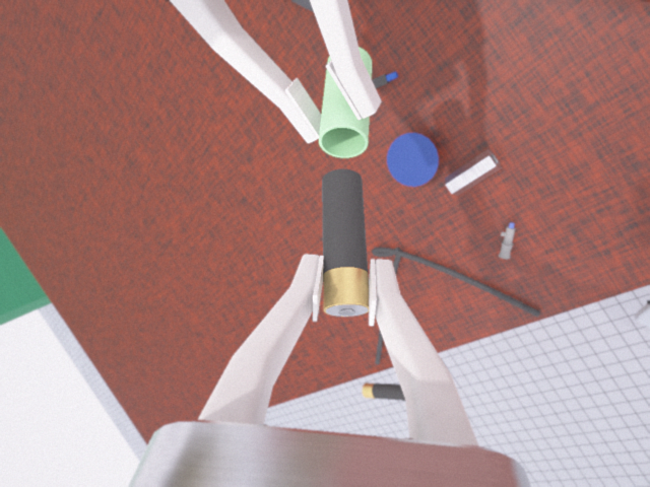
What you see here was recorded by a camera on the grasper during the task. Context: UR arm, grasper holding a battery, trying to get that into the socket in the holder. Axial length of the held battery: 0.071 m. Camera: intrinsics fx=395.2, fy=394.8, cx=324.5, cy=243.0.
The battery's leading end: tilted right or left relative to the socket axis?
Left
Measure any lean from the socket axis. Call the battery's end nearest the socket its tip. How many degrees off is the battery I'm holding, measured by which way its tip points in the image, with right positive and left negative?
-6°
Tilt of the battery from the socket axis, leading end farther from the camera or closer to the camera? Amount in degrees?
0 deg
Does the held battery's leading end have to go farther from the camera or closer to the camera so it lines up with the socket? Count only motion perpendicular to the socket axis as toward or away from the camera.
Closer
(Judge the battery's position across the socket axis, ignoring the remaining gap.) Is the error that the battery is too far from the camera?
Yes
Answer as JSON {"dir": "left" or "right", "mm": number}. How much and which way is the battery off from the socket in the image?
{"dir": "right", "mm": 1.0}
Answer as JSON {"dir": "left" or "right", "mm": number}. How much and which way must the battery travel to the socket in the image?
{"dir": "left", "mm": 1.0}
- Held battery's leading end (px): [341, 180]
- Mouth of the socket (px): [343, 142]
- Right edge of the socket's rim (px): [364, 144]
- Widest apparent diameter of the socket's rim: 43 px
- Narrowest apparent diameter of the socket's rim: 29 px
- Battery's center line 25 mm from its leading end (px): [343, 222]
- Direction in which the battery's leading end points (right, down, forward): [-0.01, -0.90, 0.43]
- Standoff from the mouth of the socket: 20.1 mm
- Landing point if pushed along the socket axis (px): [344, 149]
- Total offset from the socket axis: 5.7 mm
